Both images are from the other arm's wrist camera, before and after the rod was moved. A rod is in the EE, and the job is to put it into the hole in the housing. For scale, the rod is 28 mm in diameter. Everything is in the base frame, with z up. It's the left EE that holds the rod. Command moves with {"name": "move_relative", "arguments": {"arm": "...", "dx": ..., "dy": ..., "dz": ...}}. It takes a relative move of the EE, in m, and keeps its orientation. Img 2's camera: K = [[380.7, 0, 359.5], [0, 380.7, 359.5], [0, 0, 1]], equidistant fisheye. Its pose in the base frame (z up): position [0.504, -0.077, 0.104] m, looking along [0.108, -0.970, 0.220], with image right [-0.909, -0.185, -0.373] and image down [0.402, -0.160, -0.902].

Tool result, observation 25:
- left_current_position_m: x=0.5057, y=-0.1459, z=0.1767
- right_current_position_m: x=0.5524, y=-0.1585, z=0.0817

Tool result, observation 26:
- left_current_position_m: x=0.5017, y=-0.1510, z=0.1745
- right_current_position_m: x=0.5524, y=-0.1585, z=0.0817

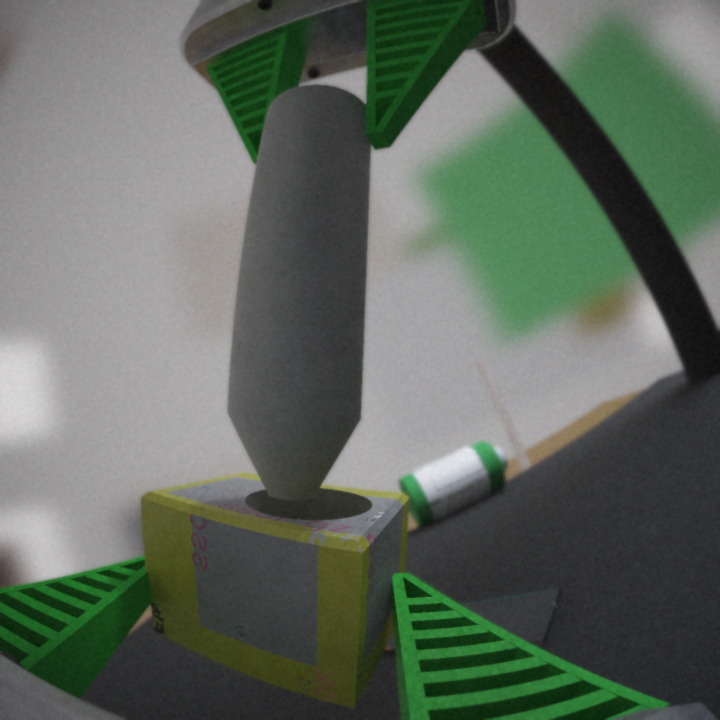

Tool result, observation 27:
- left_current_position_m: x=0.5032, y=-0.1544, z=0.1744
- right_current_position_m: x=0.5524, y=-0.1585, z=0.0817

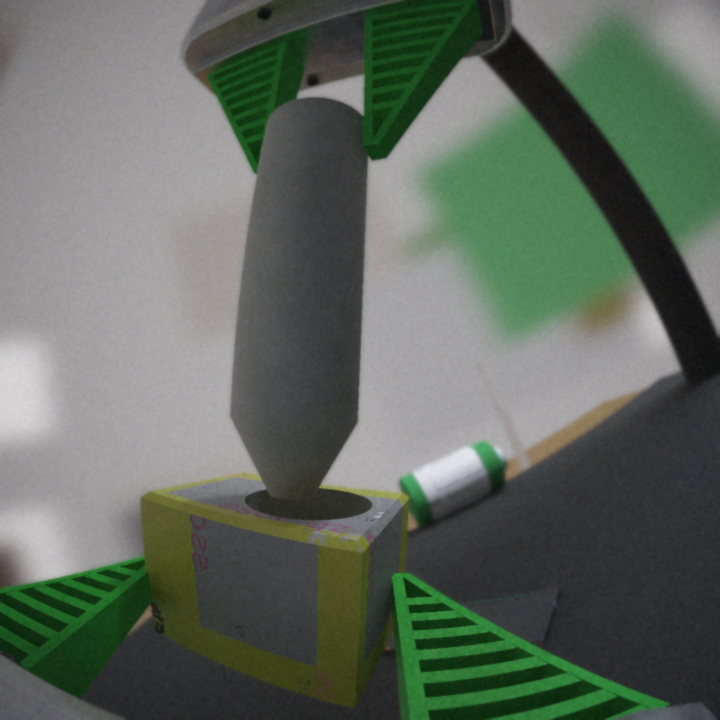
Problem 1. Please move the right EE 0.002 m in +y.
{"name": "move_relative", "arguments": {"arm": "right", "dx": 0.0000, "dy": 0.0020, "dz": 0.0000}}
